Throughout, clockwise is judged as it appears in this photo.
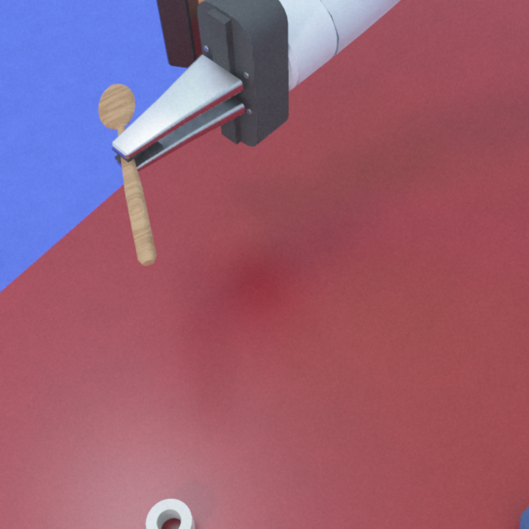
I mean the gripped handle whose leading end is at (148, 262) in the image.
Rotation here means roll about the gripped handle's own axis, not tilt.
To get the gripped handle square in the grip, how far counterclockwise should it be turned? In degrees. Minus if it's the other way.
-17
